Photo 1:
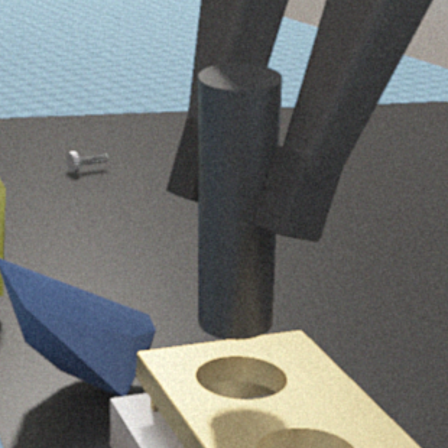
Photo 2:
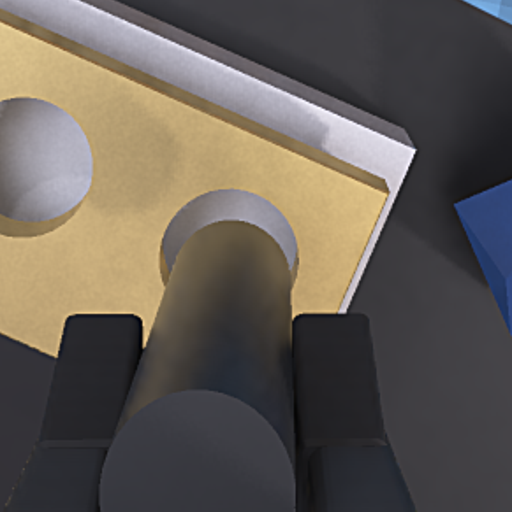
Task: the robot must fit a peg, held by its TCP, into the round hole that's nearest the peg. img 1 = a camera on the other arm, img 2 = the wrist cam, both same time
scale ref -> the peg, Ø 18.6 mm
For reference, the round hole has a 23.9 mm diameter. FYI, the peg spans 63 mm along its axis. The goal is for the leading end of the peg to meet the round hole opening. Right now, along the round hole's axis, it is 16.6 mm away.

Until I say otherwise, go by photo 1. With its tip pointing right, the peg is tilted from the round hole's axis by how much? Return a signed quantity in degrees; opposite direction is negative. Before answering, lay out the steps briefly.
Tip at (235, 321)
50 mm back along its center line: (239, 131)
If it were straight, that would be at (248, 125)
The difference has a component of 8.4 px left
At about 4.37 px/mm, that's 8.4 / 4.37 = 1.9 mm
Its tail end leans asin(1.9 / 50) = 2° that way, so its tip points right
So: 2

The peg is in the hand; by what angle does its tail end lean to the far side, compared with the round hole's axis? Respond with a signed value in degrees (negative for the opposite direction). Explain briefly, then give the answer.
If it were straight, the peg would be seen about 64° from end-on
It's seen about 59° from end-on
Its tail end leans 64 - 59 = 5° to the near side, so its tip points to the far side
So: -5

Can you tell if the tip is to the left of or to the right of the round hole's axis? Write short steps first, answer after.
Tip at (235, 321), round hole at (241, 377)
Gap along the axis ≈ 16.6 mm
Pushed straight in, it lands at (231, 379)
Its miss has a component of 9.7 px left
Scale that way ≈ 3.9 px/mm
Offset = 9.7 / 3.9 = 2.5 mm
So: Left

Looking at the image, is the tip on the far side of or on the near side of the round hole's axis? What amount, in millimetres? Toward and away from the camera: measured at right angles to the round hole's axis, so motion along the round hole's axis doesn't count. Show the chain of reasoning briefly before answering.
Photo 1: tip at (235, 321), round hole at (241, 377)
Photo 2: tip at (231, 282), round hole at (228, 259)
Let g be the gap along the axis, d the offset away from photo 1's camera, and s the offset to the right in photo 1
s ≈ -2.5 mm
In photo 1 it looks 13.8 mm out along the axis: 0.88 g + 0.47 d = 13.8
In photo 2 it looks 0.6 mm across the axis (right is positive): 0.7 d - 0.71 s = 0.6
Solving: g = 16.6 mm, d = -1.7 mm
So: 1.7 mm to the near side
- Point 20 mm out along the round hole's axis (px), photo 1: (246, 306)
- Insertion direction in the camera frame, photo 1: [-0.06, 0.90, 0.43]
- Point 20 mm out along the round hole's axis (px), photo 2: (225, 311)
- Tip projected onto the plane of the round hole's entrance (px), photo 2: (233, 241)
